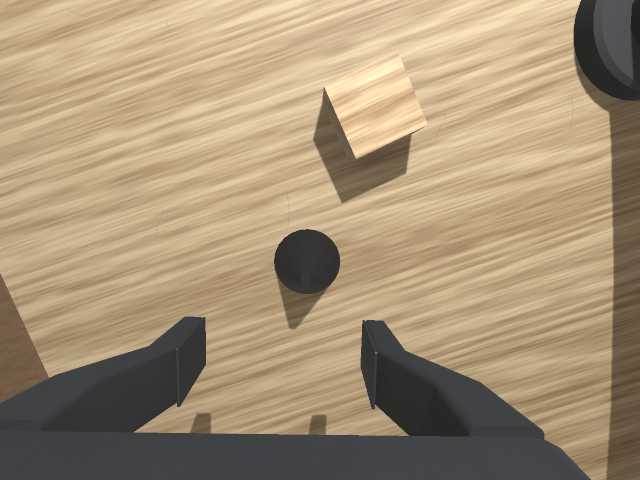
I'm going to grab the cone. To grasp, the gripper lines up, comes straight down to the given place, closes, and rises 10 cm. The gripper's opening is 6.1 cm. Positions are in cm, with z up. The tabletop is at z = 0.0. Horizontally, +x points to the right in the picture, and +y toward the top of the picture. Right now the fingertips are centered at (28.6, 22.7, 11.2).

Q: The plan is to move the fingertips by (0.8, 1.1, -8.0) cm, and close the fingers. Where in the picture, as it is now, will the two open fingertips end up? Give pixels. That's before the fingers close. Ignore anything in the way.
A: (257, 269) and (357, 271)

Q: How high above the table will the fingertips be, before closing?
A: 3.2 cm

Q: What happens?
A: It's held firmly, and lifts cleanly.
